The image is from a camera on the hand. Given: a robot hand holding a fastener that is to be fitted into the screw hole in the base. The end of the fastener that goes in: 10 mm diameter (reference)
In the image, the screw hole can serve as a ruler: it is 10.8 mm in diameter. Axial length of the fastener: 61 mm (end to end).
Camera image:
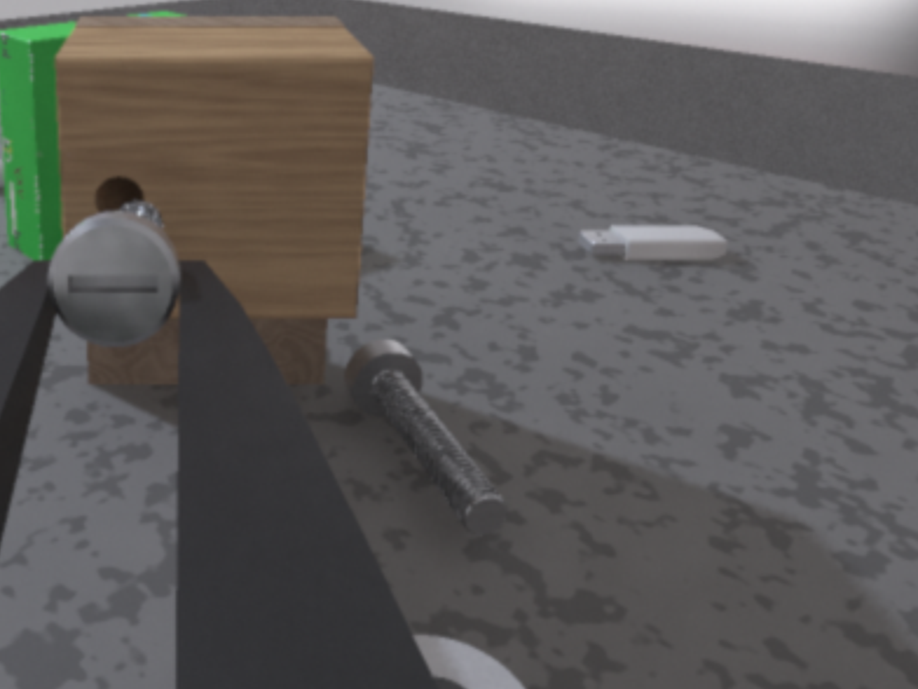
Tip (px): (139, 224)
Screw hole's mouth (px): (119, 200)
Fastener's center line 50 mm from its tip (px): (119, 270)
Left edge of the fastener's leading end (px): (116, 220)
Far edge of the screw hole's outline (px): (116, 223)
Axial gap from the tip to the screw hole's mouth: 9 mm
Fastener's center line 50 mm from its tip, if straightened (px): (125, 339)
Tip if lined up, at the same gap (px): (117, 214)
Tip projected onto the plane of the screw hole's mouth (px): (141, 209)
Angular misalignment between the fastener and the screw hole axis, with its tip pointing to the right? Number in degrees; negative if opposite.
3.0
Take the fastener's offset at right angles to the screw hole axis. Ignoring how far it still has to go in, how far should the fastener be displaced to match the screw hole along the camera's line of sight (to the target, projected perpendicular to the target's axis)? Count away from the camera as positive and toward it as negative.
-1 mm
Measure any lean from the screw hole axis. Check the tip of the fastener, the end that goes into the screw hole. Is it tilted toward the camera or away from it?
Away from it
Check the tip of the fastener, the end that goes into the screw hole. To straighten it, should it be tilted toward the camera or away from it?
Toward the camera
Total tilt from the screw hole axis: 13.0°
